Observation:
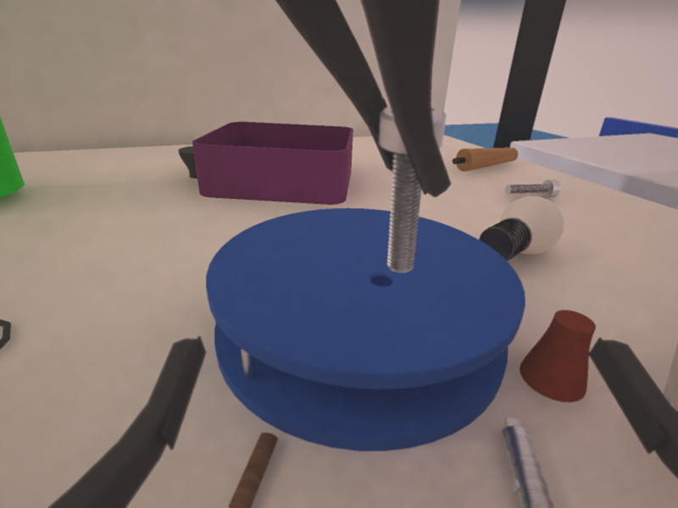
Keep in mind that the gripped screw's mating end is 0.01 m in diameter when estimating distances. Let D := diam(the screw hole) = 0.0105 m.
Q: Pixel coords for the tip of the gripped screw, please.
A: (400, 265)
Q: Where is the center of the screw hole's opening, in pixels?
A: (381, 279)
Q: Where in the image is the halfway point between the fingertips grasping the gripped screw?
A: (417, 179)
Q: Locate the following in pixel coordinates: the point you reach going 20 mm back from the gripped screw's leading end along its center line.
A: (404, 218)
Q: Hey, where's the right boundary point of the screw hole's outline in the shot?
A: (392, 280)
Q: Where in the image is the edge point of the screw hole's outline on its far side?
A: (382, 273)
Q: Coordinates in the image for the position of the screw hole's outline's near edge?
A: (380, 285)
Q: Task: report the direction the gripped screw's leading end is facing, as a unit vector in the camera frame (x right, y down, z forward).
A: [0.03, 0.82, 0.57]
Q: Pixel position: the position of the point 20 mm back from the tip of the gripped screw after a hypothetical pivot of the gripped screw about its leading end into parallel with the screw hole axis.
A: (406, 215)
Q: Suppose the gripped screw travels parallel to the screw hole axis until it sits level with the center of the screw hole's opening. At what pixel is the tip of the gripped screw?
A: (394, 315)
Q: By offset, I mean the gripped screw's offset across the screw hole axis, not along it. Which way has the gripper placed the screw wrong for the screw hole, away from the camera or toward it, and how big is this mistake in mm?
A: Toward the camera, 27.0 mm.
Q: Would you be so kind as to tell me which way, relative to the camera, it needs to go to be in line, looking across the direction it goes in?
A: Away from the camera
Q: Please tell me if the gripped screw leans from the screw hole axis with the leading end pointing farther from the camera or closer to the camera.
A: Farther
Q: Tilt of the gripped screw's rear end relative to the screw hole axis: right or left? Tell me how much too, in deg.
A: 2° left
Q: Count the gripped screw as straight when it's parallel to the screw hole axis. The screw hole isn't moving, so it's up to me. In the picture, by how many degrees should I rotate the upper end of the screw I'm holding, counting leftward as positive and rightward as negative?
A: -2°
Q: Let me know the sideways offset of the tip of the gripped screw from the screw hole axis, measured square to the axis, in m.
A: 0.0279
